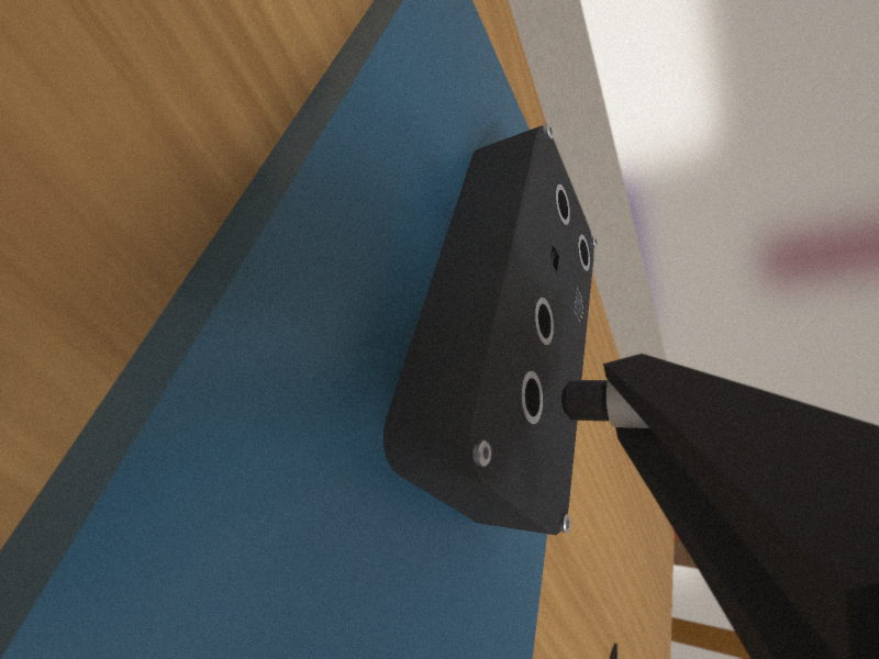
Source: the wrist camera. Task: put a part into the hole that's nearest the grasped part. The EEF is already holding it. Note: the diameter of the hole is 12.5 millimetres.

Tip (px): (566, 400)
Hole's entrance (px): (532, 397)
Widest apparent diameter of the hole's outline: 39 px
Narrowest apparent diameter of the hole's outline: 15 px
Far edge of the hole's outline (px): (540, 397)
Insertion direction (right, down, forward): [-0.83, 0.09, 0.55]
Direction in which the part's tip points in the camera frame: [-0.83, 0.07, 0.55]
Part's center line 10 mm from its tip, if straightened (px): (599, 399)
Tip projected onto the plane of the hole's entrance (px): (533, 400)
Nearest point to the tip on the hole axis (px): (565, 396)

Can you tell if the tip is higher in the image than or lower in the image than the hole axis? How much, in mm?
Lower, 1.1 mm

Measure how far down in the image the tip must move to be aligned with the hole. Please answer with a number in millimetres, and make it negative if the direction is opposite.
-1.1

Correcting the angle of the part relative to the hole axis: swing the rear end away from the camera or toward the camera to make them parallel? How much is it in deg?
Toward, 1 deg
